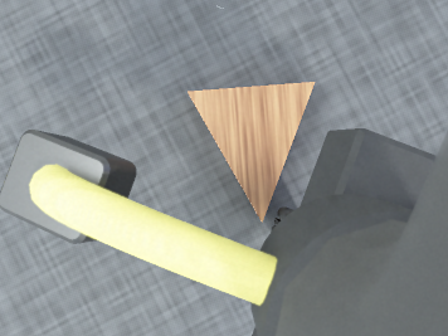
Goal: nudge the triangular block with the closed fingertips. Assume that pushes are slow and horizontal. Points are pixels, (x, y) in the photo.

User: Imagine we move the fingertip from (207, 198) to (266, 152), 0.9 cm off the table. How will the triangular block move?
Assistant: It slides, and turns counterclockwise by about 35° (seen from above).
